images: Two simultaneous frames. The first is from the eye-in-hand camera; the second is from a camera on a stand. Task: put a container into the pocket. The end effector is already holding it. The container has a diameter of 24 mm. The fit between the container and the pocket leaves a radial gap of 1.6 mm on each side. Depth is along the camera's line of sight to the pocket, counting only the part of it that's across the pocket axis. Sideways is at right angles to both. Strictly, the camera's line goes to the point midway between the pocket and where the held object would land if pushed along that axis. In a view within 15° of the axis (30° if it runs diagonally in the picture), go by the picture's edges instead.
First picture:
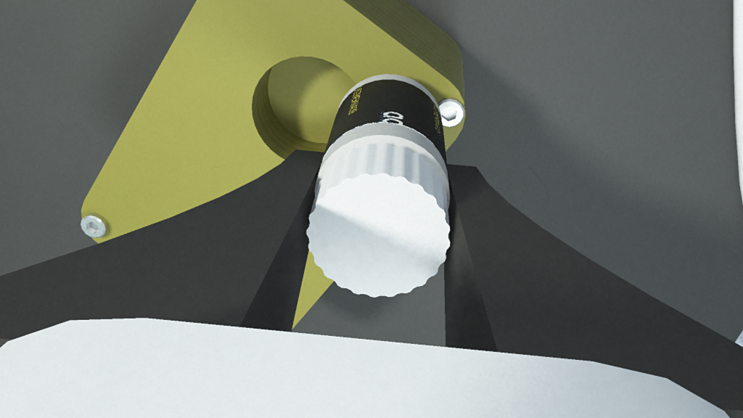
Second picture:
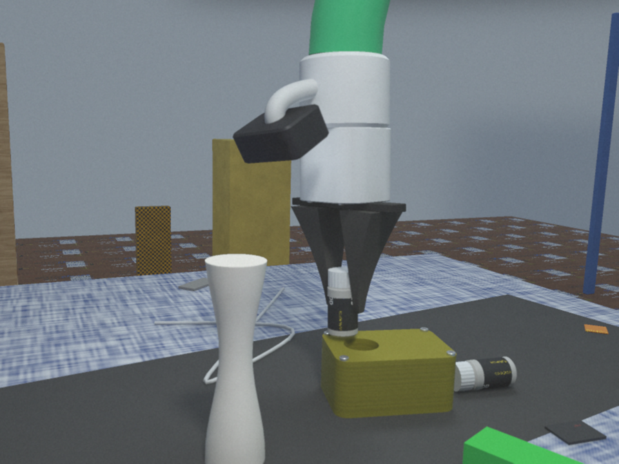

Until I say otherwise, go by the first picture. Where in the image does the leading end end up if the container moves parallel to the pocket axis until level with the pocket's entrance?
(390, 118)
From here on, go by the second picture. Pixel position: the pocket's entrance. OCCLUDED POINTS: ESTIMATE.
(361, 344)
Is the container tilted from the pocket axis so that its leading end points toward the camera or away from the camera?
Toward
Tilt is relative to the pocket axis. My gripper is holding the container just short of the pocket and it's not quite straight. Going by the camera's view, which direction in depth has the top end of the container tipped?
Away from the camera
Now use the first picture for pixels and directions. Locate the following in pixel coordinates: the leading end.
(389, 123)
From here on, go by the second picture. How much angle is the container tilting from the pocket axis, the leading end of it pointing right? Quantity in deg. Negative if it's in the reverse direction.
2
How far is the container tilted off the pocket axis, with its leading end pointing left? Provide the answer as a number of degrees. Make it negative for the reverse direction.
-2
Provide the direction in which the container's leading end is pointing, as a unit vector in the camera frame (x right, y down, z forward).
[0.01, 0.99, 0.13]
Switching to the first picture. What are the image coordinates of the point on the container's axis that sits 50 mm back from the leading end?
(378, 232)
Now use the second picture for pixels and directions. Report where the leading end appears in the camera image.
(342, 334)
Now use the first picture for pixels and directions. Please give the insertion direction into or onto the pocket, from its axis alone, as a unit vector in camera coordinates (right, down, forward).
[0.10, -0.47, 0.88]
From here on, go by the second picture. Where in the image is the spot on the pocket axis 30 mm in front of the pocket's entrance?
(362, 306)
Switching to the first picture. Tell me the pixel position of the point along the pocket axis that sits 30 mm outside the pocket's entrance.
(278, 165)
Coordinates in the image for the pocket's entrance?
(308, 113)
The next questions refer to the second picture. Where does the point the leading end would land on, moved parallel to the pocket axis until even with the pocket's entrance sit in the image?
(342, 338)
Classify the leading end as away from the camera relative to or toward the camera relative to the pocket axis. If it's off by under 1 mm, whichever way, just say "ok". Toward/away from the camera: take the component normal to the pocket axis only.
Away
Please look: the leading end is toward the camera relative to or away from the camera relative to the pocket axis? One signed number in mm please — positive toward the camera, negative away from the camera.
-12.4
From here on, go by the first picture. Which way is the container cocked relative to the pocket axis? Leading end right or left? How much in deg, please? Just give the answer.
Left, 3 degrees
